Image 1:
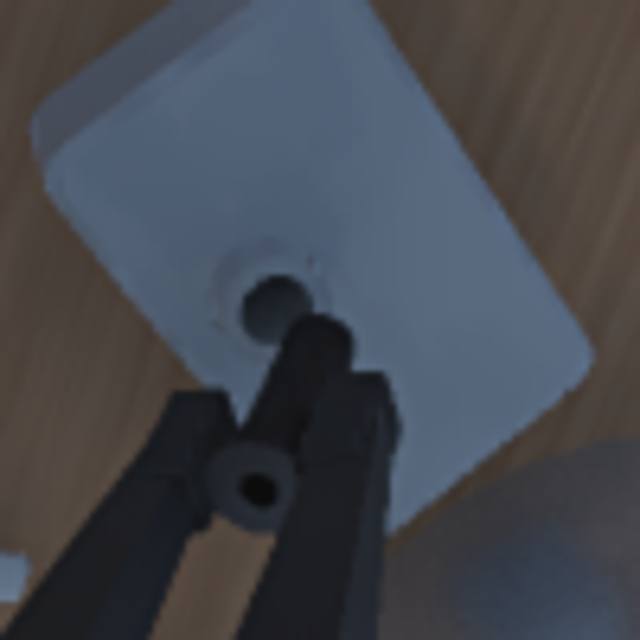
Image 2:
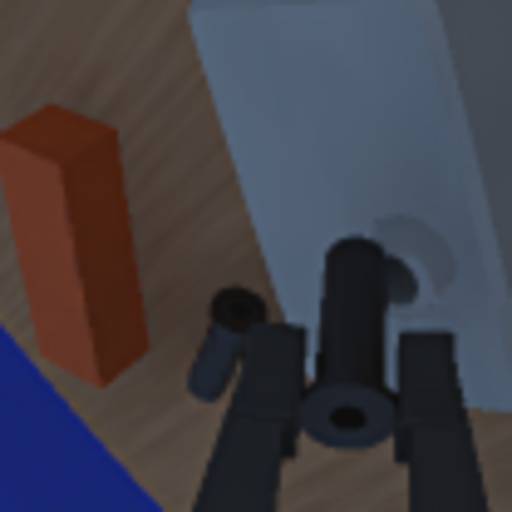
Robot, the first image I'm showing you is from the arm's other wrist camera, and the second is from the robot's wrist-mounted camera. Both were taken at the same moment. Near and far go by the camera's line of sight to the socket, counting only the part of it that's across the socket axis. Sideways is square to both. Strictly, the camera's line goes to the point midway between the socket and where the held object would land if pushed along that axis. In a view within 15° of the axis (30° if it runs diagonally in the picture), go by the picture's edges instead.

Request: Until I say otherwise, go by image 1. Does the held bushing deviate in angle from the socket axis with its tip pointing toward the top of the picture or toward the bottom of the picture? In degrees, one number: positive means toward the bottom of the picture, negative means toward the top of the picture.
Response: -5
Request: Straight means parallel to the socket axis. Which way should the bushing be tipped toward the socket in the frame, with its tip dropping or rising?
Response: dropping
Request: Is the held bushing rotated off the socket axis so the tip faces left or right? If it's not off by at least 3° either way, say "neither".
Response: Right
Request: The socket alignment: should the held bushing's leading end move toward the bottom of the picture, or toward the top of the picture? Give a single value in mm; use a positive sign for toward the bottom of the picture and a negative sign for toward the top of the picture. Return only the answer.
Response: -3.7
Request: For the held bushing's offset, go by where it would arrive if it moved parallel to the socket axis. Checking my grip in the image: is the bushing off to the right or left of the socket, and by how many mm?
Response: Right, 4.0 mm
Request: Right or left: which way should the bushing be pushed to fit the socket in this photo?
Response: It should be pushed to the left.
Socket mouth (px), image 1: (276, 311)
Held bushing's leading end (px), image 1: (320, 345)
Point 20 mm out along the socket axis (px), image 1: (324, 381)
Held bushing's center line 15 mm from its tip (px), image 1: (290, 416)
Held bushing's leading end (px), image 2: (356, 261)
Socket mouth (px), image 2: (389, 279)
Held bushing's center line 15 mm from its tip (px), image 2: (352, 338)
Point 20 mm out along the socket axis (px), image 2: (307, 366)
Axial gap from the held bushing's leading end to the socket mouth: 3.5 mm
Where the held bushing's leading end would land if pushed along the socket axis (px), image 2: (370, 247)
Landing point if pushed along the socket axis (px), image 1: (312, 333)
